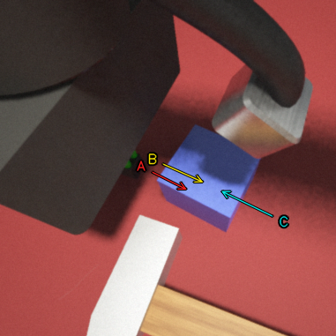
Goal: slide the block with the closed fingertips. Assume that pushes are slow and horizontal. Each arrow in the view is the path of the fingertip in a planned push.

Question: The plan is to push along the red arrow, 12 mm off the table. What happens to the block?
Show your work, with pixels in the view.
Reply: The push goes from [152, 172] to [185, 189].
In the view, it goes mostly right.
The center of mass is at [210, 179].
The push's line passes below the center of mass.
Pushing right, below the center of mass, turns it counterclockwise.
Answer: It slides, and turns counterclockwise by about 20° (seen from above).
